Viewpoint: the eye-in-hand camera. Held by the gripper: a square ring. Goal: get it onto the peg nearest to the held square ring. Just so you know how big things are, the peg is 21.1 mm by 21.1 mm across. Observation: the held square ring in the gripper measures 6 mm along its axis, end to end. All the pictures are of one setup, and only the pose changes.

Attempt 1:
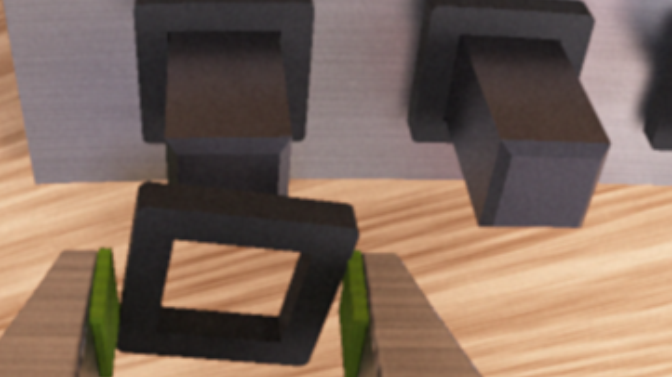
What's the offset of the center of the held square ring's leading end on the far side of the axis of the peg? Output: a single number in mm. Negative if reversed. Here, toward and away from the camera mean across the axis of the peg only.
5.5
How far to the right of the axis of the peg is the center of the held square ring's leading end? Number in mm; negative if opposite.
-0.3
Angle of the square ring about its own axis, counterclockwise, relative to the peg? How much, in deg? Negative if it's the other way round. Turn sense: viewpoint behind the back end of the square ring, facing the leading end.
-11
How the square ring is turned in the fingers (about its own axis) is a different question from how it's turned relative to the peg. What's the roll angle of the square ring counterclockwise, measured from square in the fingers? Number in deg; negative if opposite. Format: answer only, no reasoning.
-10
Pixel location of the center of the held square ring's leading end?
(229, 267)
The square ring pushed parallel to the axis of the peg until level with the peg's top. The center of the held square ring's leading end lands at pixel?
(227, 215)
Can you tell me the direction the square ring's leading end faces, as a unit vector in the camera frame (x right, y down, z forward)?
[-0.05, -0.76, 0.65]

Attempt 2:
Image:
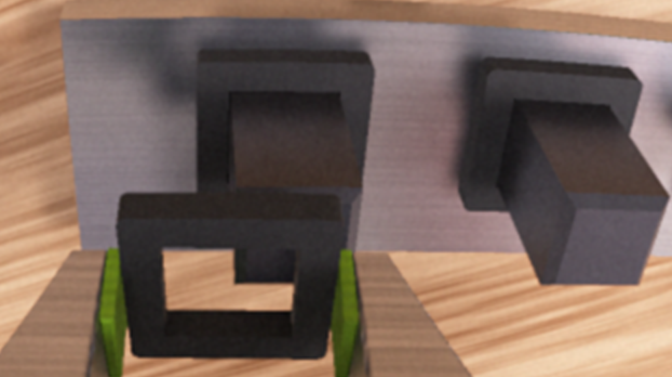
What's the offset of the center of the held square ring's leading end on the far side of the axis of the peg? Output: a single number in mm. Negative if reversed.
0.1
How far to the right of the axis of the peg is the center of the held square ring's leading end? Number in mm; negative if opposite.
-11.7
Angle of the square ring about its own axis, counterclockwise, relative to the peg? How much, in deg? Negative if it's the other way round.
1
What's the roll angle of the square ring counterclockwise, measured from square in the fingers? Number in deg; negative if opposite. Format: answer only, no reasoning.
0
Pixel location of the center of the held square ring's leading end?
(229, 267)
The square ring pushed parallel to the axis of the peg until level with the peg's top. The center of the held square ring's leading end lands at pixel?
(228, 251)
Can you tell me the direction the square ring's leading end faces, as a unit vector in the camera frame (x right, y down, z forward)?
[0.02, -0.78, 0.63]

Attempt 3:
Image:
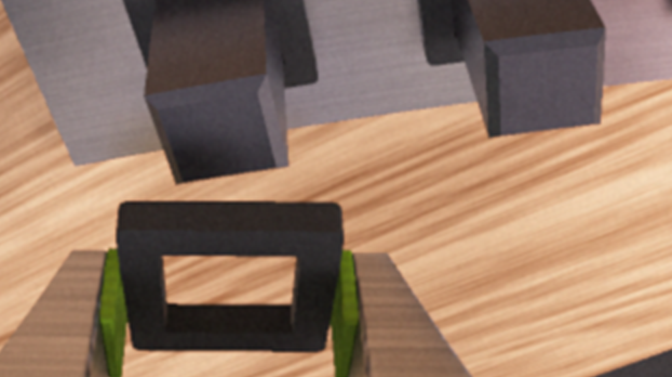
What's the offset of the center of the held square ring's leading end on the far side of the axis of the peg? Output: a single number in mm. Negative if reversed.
11.5
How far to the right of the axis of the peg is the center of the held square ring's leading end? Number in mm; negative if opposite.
2.2
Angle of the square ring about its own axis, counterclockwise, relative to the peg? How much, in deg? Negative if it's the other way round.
-13
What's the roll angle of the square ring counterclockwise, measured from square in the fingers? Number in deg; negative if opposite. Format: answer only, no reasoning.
0
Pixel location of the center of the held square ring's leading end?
(229, 266)
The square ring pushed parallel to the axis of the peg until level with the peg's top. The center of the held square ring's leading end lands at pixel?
(230, 188)
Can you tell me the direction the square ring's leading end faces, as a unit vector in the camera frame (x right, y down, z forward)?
[0.01, -0.84, 0.54]

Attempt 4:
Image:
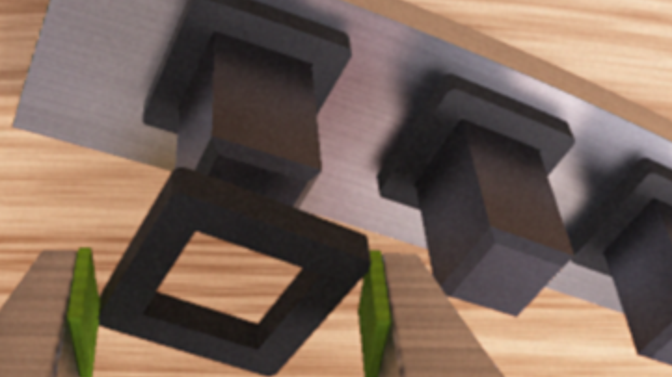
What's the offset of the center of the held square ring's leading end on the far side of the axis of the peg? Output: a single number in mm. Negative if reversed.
-1.4
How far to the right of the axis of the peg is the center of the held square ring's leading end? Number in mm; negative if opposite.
-2.8
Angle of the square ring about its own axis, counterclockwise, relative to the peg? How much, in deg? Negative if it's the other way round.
-5
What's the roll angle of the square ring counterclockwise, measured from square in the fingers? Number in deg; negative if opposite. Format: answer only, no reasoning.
-26
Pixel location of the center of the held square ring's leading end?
(229, 267)
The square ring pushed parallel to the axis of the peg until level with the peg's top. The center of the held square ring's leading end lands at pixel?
(230, 195)
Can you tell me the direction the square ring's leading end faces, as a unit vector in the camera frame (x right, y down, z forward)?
[0.02, -0.78, 0.63]

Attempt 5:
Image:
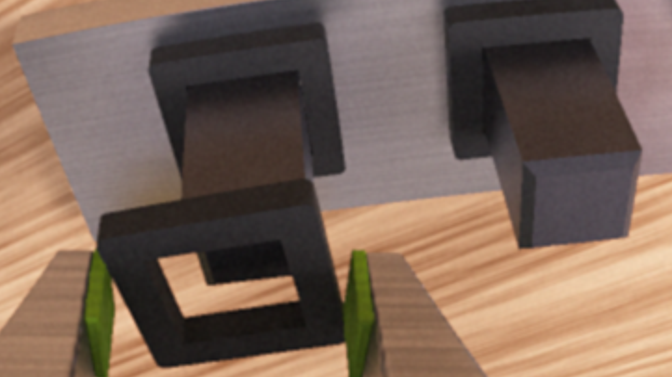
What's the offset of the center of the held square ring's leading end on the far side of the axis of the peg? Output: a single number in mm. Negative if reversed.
-1.5
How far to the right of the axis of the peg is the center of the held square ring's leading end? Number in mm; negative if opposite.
-4.2
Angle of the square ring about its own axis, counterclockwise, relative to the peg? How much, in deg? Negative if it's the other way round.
3
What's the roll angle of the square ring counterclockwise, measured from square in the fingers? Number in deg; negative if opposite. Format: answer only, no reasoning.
14
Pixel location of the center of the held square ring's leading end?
(228, 267)
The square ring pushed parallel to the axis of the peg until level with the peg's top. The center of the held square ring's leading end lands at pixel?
(229, 241)
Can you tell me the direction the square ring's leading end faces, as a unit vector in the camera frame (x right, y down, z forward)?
[0.02, -0.78, 0.62]

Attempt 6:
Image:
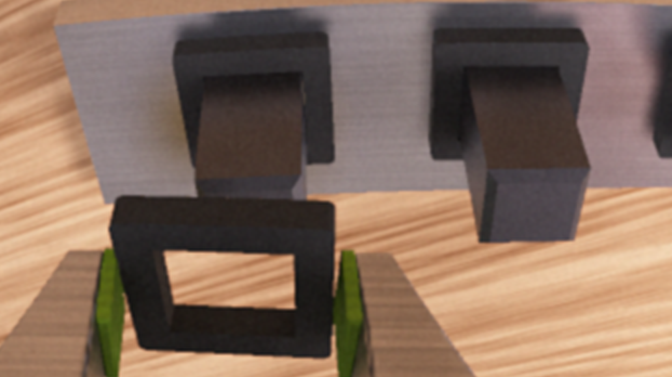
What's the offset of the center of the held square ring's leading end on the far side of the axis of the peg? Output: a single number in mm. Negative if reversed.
-18.3
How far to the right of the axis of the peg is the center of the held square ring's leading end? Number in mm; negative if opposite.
-3.4
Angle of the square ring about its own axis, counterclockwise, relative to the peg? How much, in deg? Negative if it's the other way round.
-2
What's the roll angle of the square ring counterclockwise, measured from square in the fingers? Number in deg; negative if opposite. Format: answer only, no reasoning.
4
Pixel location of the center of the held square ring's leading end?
(231, 266)
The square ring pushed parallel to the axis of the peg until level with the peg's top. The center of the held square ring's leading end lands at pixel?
(238, 153)
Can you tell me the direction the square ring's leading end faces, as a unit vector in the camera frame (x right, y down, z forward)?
[0.11, -0.81, 0.57]
